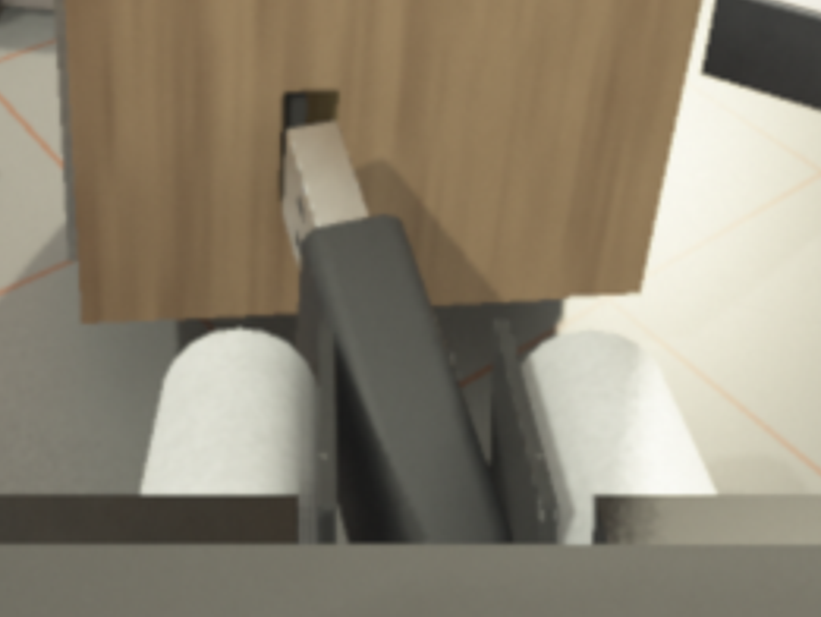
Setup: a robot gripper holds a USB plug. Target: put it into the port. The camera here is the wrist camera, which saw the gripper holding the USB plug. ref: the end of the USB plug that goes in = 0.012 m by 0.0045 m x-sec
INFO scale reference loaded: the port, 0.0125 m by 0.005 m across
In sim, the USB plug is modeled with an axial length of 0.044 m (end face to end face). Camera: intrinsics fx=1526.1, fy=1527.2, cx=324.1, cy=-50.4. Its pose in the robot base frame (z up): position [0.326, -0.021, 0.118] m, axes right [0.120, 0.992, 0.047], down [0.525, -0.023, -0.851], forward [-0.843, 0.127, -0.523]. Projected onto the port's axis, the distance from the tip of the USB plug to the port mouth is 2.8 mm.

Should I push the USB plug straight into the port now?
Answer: No. Tilt the USB plug's tail end 6 deg to the left and 14 deg nearer to the camera, pivoting on its tip. Turn it 3 deg clockwise, as seen from its tail end. Then push it straight in.

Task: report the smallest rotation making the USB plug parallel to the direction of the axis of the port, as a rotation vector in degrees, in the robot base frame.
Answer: [0, -12, -8]

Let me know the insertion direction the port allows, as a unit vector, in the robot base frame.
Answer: [-1.00, 0.00, 0.00]

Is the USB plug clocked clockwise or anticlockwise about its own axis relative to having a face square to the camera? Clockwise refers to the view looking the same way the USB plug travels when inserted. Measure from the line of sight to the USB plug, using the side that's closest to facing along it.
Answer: clockwise

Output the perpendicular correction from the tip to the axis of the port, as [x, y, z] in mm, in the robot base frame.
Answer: [0.0, 0.2, 0.0]

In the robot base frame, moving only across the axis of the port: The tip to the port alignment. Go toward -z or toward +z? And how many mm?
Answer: 0.0 mm
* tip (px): [309, 167]
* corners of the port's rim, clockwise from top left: [282, 91], [339, 89], [332, 200], [277, 202]
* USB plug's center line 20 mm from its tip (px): [372, 370]
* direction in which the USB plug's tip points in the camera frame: [-0.25, -0.68, 0.69]
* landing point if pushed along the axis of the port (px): [305, 147]
